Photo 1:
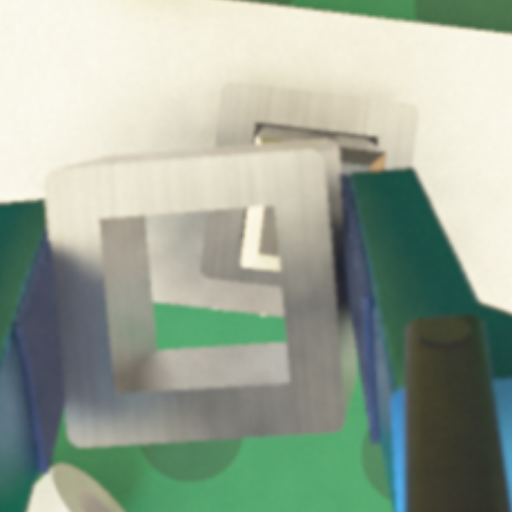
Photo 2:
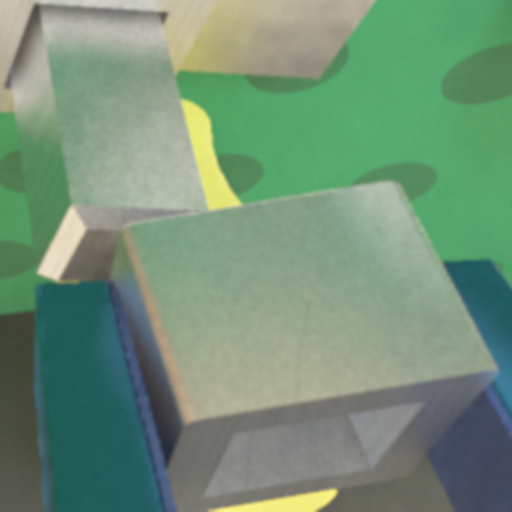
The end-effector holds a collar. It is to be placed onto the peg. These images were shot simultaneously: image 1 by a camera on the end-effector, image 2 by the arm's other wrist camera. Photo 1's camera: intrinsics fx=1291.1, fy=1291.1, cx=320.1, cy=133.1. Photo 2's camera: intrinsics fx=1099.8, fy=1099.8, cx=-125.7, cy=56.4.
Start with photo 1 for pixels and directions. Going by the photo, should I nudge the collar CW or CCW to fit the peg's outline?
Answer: Nudge it 12° CW.
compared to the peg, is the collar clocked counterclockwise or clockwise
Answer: counterclockwise
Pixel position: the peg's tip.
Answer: (314, 210)
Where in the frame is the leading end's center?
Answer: (226, 269)
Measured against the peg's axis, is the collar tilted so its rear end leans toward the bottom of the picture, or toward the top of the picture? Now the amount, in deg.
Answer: down, 1 degree
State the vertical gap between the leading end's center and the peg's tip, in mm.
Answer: 5.5 mm
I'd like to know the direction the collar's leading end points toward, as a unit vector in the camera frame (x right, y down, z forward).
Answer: [0.09, -0.05, 0.99]
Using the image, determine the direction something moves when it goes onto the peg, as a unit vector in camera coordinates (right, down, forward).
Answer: [-0.02, -0.03, 1.00]
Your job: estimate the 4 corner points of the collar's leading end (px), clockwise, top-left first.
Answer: (94, 156), (338, 137), (358, 383), (116, 398)
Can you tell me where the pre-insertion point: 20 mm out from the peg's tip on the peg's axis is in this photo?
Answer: (317, 227)
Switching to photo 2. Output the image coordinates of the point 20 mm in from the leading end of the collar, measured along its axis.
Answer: (302, 439)
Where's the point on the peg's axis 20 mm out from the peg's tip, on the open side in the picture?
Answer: (152, 417)
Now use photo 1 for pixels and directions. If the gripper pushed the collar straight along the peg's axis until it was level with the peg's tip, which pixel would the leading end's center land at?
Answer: (228, 263)
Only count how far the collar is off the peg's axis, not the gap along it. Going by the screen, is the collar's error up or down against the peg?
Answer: The error is down on the screen.
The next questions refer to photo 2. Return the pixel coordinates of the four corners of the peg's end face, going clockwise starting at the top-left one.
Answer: (86, 229), (190, 233), (155, 283), (57, 280)
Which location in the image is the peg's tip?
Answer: (122, 257)
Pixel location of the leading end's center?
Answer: (235, 269)
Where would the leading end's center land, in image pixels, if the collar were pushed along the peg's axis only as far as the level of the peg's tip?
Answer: (224, 228)
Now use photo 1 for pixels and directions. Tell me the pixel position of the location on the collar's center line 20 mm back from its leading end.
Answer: (196, 298)
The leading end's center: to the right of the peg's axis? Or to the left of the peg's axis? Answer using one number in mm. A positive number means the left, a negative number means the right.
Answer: 11.0
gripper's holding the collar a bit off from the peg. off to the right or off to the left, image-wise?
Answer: to the left
